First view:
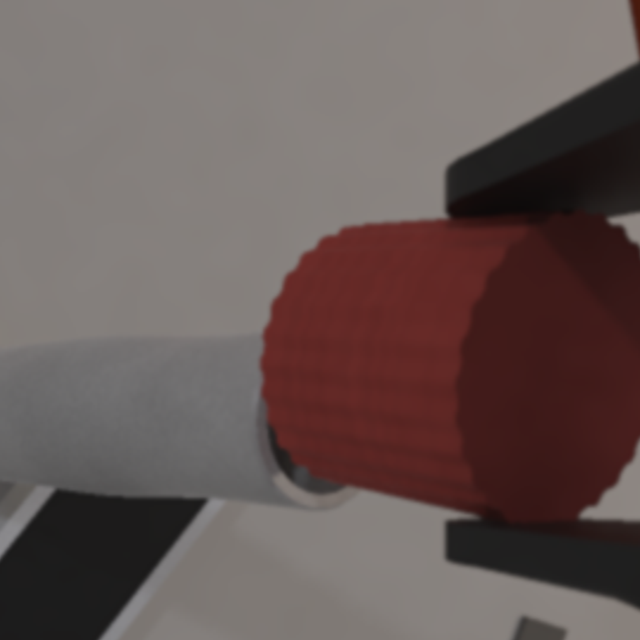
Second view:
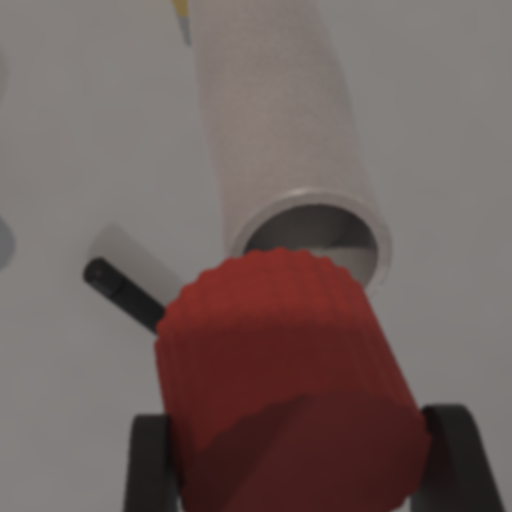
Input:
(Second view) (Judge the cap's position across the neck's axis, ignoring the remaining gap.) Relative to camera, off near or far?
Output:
Far

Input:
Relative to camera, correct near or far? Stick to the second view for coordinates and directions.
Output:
Near

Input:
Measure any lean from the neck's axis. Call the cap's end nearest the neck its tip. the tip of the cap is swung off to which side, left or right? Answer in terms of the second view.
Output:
left

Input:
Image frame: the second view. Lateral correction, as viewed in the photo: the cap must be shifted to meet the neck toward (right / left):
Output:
Right
